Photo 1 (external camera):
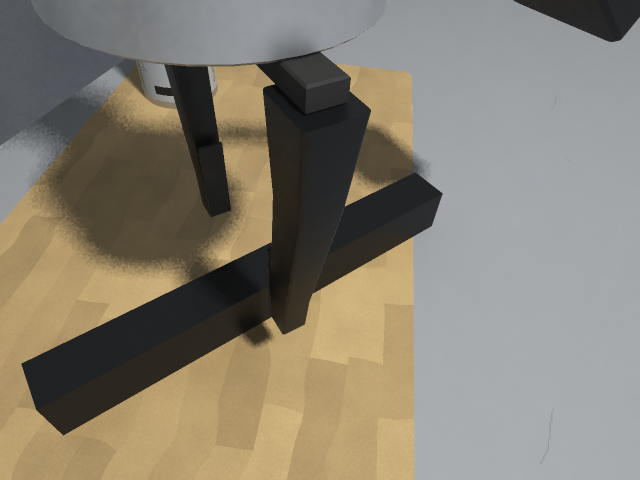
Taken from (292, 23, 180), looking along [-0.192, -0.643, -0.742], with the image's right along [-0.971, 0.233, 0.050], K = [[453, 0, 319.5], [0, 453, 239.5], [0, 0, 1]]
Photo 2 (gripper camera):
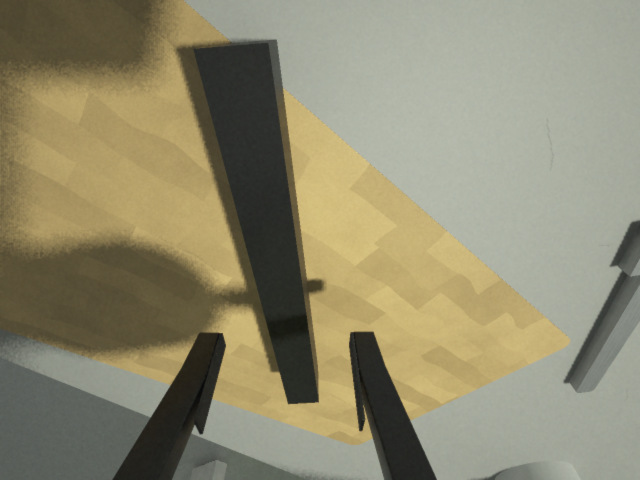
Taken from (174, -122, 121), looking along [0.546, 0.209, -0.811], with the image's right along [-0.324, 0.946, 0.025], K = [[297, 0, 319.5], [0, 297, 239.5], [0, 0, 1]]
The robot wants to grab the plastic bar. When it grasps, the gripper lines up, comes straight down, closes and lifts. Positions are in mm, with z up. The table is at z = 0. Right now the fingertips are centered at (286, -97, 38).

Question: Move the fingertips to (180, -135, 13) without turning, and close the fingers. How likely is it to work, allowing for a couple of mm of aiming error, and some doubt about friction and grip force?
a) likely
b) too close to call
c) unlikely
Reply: b

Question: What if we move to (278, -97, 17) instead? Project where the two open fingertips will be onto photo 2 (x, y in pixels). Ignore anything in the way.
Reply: (237, 293) and (350, 292)

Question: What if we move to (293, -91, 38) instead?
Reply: (233, 350) and (353, 349)

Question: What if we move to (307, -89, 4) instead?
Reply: (245, 313) and (341, 312)

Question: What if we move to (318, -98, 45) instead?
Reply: (208, 390) and (323, 389)

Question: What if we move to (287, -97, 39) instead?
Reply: (223, 343) and (348, 342)

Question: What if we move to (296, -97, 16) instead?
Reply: (231, 314) and (337, 313)
